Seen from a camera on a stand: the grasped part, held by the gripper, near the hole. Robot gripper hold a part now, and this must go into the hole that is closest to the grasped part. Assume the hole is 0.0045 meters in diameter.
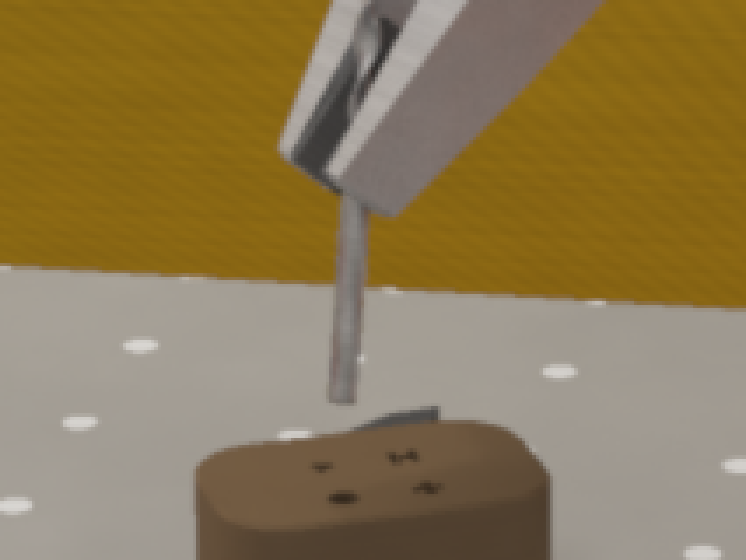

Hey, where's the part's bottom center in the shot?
(341, 403)
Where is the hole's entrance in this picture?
(344, 497)
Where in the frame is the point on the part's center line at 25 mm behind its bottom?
(354, 222)
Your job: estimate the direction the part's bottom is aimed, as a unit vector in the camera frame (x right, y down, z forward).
[-0.07, 1.00, -0.02]
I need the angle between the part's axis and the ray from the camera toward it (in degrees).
89
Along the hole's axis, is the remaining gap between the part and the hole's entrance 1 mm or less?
No
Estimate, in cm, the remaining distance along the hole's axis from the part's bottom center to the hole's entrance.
1.40 cm
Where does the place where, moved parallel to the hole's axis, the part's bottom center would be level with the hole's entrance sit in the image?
(344, 497)
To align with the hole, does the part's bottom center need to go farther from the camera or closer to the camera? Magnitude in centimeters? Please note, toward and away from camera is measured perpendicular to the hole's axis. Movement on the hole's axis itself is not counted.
0.00 cm
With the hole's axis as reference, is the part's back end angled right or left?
Right
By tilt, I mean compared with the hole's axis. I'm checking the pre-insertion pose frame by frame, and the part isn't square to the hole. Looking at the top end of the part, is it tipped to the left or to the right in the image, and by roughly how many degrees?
To the right, about 5°
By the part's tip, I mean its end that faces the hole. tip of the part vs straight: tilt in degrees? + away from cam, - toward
-20°
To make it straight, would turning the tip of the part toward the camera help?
No
